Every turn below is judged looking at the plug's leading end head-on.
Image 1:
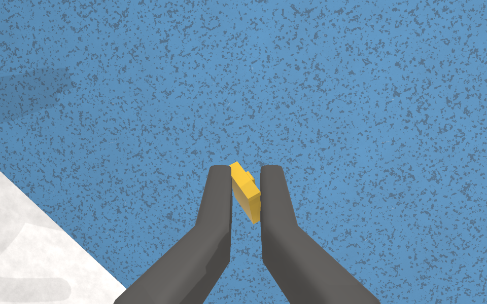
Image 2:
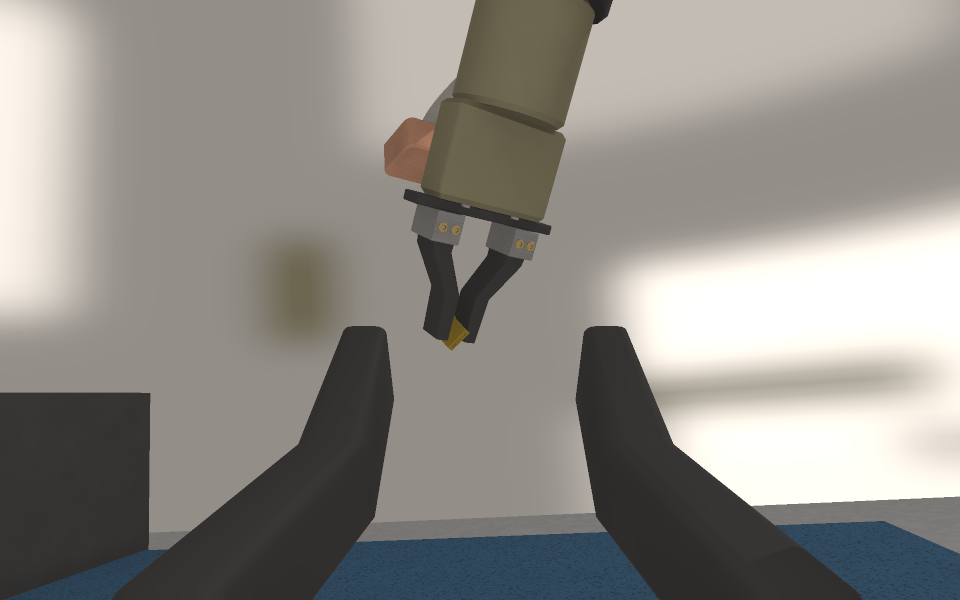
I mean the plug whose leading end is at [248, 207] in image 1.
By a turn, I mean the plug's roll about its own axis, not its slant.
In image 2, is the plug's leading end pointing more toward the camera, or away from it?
toward
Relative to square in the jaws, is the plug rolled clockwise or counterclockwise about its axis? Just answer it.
clockwise
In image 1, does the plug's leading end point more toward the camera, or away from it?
away
